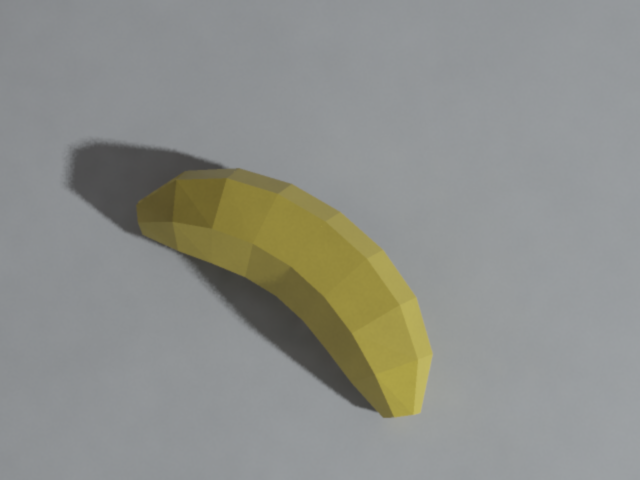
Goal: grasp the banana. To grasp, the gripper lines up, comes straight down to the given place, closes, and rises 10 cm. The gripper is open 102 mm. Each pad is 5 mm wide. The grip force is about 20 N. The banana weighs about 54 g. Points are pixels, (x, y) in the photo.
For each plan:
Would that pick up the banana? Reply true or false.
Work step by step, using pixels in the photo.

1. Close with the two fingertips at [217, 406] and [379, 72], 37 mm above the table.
Way in: clear.
Between the pads: nothing. They close 9 mm short of it.
Answer: false
